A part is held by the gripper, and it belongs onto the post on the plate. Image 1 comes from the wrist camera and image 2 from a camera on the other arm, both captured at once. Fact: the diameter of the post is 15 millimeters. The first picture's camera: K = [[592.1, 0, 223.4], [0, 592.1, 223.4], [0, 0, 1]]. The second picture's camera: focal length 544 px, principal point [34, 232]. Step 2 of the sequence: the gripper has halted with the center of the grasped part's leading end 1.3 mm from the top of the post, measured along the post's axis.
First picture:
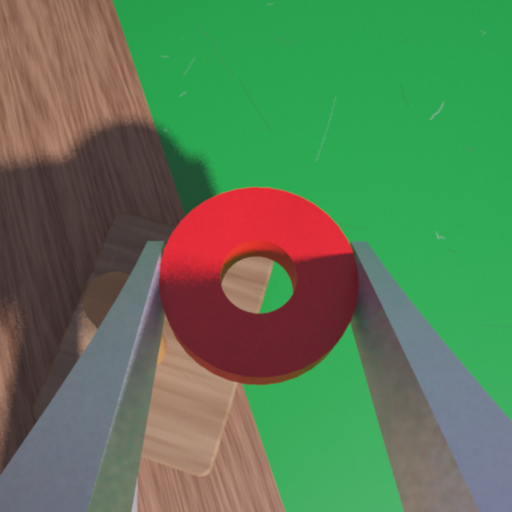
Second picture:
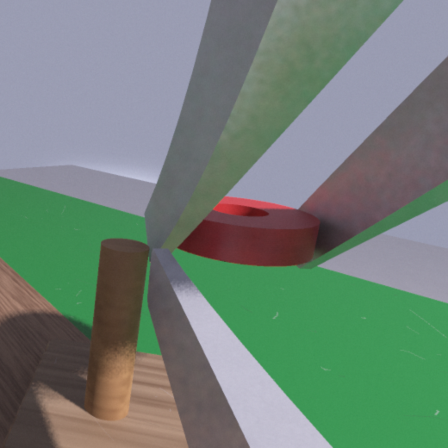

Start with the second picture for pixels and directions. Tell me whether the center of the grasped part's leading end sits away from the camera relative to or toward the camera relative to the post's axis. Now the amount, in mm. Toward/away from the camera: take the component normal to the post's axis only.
Away, 15.0 mm
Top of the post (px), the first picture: [113, 300]
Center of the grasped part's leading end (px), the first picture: [256, 290]
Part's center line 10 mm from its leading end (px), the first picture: [258, 277]
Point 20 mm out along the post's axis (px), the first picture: [96, 274]
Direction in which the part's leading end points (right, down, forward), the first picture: [0.02, 0.40, 0.92]
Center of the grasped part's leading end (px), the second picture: [233, 243]
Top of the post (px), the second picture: [125, 244]
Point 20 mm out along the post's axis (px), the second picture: [132, 181]
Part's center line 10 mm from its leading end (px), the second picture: [238, 213]
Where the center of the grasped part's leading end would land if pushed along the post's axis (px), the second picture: [232, 247]
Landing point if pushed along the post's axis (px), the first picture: [256, 291]
